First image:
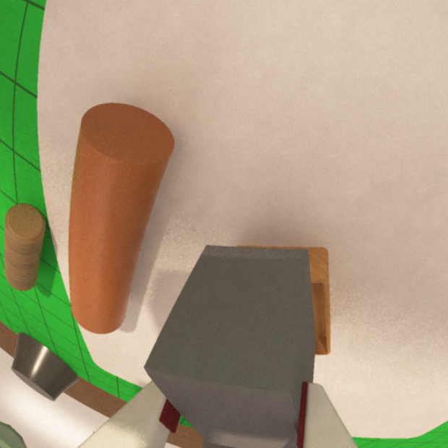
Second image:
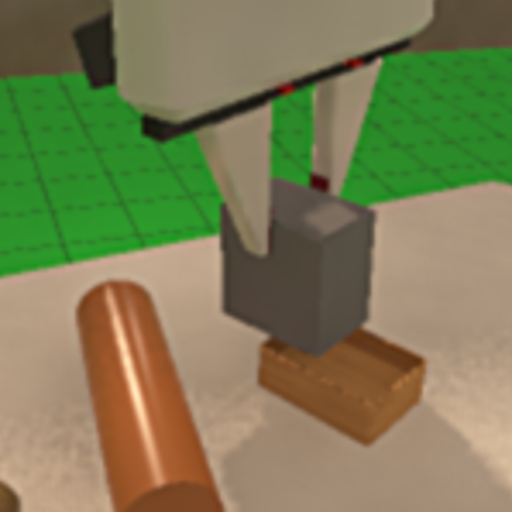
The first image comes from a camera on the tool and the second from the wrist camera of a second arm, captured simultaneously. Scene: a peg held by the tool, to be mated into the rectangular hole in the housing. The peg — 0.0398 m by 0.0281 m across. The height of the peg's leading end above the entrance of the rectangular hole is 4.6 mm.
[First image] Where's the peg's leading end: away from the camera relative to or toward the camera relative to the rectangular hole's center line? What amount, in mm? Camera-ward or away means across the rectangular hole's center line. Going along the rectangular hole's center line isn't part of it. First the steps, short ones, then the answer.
The first image: leading end at [266, 297], rectangular hole at [281, 323]
The second image: leading end at [294, 318], rectangular hole at [343, 351]
Let g be the gap along the axis, d the offset away from the first image's camera, and s the offset to the right in the first image
s ≈ -6.2 mm
In the first image it looks -6.8 mm out along the axis: 0.82 g + 0.58 d + 0.02 s = -6.8
In the second image it looks 8.5 mm out along the axis: 0.82 g - 0.4 d + 0.41 s = 8.5
Solving: g = 4.6 mm, d = -18.1 mm
Answer: 18.1 mm toward
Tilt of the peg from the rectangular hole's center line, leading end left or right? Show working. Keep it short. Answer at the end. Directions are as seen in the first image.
Leading end at [266, 297]
30 mm back along its center line: [245, 384]
If it were straight, that would be at [249, 387]
The difference has a component of 3.6 px left
At about 4.22 px/mm, that's 3.6 / 4.22 = 0.9 mm
Its back end leans asin(0.9 / 30) = 2° that way, so its leading end points right
Answer: Right
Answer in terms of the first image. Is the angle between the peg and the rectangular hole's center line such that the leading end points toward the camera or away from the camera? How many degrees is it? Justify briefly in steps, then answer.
If it were straight, the peg would be seen about 51° from end-on
It's seen about 48° from end-on
Its back end leans 51 - 48 = 3° toward the camera, so its leading end points away from the camera
Answer: 3° away
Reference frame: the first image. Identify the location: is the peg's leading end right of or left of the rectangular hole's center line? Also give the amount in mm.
6.2 mm left
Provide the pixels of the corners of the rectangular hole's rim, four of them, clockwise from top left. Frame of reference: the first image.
[225, 279], [323, 283], [327, 354], [250, 350]
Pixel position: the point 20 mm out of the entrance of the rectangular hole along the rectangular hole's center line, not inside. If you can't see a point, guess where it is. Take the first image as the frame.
[274, 372]
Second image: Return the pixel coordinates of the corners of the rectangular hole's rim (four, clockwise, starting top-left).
[262, 344], [318, 307], [425, 359], [372, 403]
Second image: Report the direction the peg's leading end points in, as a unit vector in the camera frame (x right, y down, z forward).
[0.00, 0.91, 0.42]
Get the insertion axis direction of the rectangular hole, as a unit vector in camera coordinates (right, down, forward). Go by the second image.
[-0.05, 0.90, 0.44]
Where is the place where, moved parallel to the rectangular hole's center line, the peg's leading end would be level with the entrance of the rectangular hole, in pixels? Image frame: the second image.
[293, 330]
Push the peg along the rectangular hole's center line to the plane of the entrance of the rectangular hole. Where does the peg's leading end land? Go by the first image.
[268, 286]
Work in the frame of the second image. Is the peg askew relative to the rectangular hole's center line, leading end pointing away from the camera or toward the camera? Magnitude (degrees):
1° toward
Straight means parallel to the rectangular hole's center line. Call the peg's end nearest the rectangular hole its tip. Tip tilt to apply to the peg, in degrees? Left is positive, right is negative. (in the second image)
+3°
